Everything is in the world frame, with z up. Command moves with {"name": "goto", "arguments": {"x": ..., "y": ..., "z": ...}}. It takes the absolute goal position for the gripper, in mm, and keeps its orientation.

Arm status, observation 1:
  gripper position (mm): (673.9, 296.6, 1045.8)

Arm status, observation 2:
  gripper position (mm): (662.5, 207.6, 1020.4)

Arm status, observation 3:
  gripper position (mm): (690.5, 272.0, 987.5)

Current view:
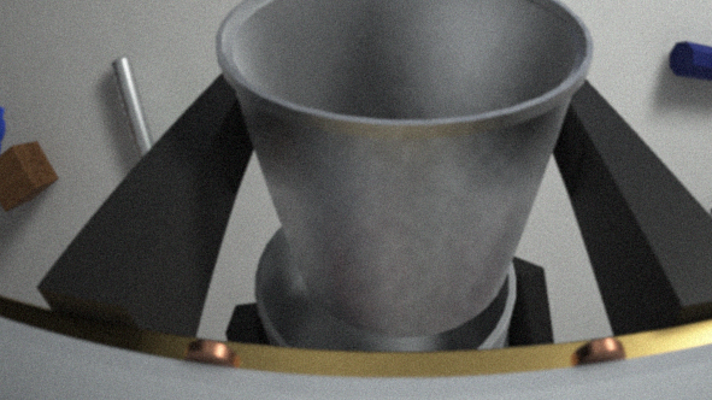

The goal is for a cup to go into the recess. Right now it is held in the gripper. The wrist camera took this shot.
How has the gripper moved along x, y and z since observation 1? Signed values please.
(16.6, -24.6, -58.3)

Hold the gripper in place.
{"name": "goto", "arguments": {"x": 690.5, "y": 272.0, "z": 987.5}}
